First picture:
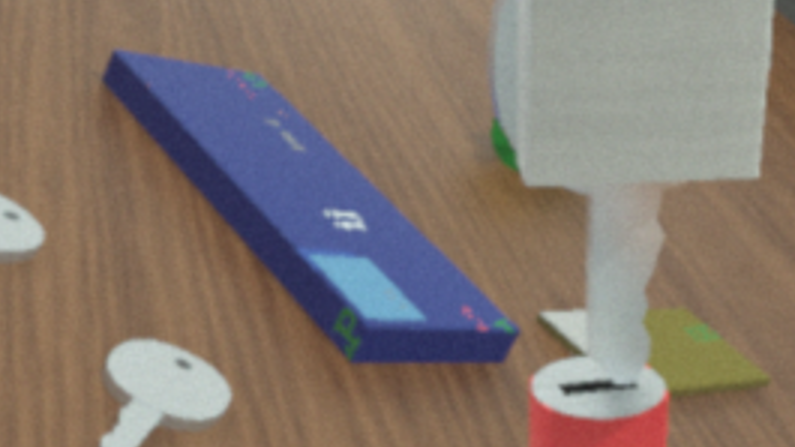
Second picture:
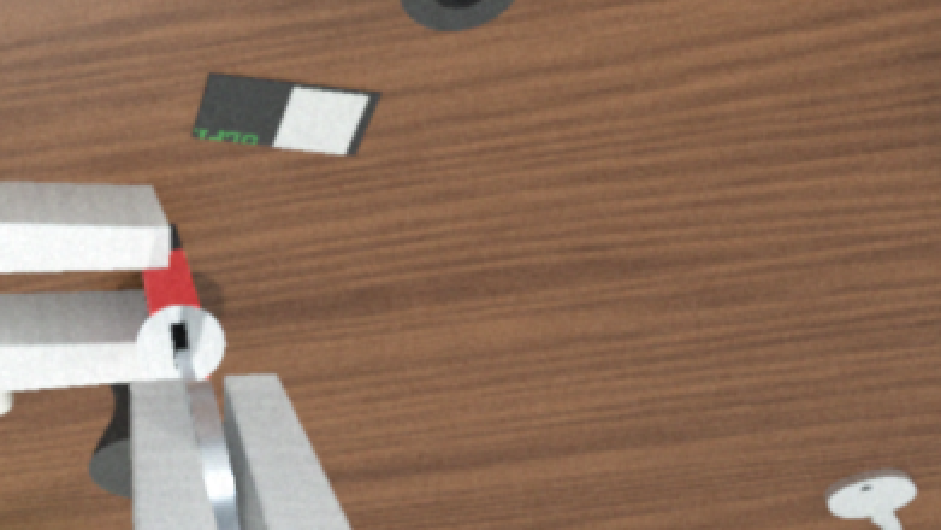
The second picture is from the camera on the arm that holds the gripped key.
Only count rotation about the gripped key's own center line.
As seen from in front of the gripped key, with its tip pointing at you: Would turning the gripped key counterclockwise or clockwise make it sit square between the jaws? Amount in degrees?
6.2° counterclockwise
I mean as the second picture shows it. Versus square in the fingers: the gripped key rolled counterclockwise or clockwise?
counterclockwise
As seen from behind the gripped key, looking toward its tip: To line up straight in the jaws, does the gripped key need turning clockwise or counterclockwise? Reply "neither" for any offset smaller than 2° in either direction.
clockwise
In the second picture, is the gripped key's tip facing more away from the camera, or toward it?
away
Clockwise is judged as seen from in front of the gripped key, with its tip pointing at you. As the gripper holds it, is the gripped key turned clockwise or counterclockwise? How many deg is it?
6.2° clockwise
